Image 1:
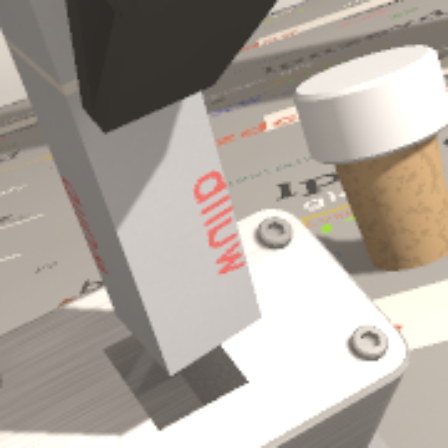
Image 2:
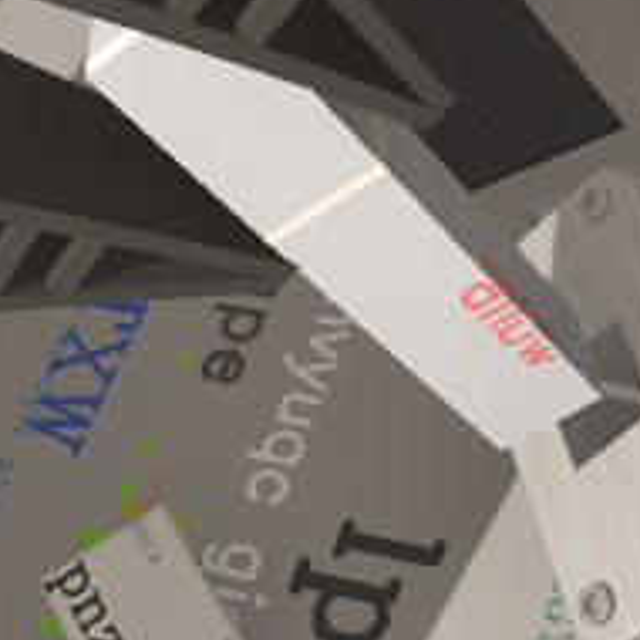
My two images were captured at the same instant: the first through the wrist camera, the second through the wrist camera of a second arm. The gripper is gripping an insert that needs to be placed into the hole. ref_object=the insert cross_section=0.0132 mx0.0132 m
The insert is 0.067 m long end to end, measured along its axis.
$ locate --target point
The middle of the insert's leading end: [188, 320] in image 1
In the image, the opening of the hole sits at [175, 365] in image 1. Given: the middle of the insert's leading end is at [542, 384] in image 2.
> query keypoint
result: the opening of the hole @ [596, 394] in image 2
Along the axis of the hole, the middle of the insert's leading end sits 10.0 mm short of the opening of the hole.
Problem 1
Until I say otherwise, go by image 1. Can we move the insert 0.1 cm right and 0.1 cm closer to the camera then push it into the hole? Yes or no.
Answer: No. That move goes the wrong way. Swing the insert's tail end 18 degrees right and 8 degrees closer to the camera, pivoting on its tip. Shift the insert 0.1 cm left and 0.1 cm closer to the camera. Then slide it straight in.

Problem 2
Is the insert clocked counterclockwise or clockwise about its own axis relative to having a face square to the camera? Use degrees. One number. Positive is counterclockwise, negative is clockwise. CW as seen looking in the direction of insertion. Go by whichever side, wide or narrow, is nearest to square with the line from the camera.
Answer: 19

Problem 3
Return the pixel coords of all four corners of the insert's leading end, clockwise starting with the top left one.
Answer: [126, 319], [201, 272], [254, 321], [174, 373]

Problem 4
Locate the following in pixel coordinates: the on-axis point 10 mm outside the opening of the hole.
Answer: [180, 324]

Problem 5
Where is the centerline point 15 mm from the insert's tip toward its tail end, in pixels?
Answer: [159, 234]

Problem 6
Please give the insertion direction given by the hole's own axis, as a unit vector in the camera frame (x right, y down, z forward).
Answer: [0.00, 0.57, 0.82]

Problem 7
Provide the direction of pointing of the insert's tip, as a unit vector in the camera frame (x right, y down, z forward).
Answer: [0.29, 0.69, 0.67]

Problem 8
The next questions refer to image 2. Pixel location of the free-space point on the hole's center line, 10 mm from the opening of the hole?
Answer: [540, 376]

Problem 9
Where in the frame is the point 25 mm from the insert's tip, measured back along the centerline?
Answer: [422, 263]

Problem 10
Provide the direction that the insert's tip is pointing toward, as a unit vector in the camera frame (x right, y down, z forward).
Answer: [0.45, 0.45, 0.77]

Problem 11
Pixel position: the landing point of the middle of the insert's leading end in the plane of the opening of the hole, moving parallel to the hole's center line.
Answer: [599, 402]

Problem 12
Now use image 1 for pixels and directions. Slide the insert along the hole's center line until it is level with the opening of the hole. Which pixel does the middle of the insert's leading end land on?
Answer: [182, 361]
